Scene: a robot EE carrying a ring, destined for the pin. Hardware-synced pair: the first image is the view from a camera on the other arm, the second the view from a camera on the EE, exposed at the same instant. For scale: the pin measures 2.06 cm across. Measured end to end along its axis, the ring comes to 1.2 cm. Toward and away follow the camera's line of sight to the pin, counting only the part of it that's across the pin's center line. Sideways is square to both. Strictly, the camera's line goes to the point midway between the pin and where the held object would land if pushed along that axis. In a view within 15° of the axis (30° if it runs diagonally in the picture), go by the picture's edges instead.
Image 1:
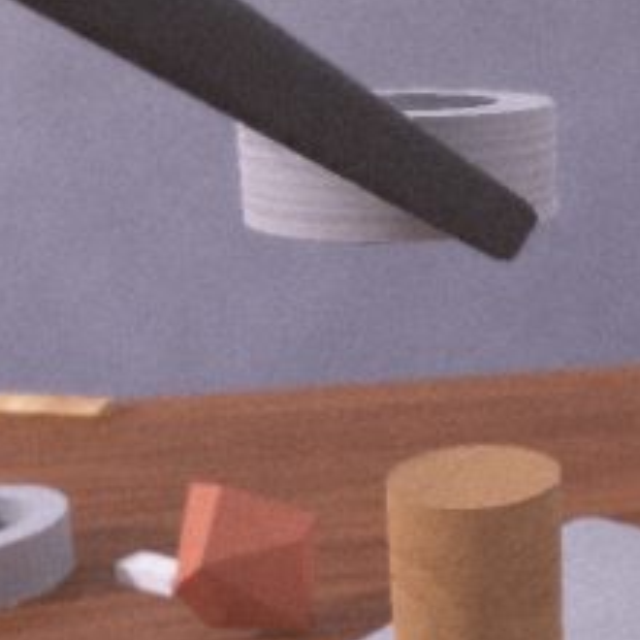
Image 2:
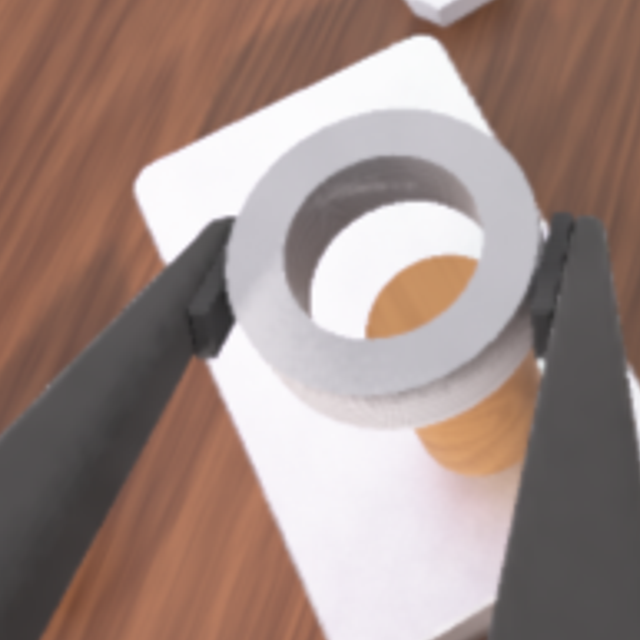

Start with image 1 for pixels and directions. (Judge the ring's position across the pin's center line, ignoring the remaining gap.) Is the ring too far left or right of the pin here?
left

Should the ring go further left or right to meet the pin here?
right

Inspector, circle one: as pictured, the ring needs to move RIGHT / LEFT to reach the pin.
Right

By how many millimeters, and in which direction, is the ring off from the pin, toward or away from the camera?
4 mm toward the camera
